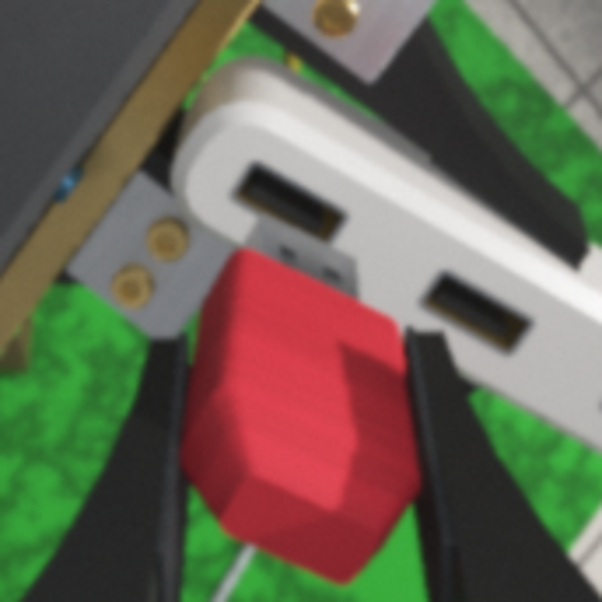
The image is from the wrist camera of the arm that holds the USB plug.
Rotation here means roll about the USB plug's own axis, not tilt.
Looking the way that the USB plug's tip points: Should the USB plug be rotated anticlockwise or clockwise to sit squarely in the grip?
anticlockwise
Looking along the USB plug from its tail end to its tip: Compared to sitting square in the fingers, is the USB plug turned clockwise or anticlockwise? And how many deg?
29° clockwise
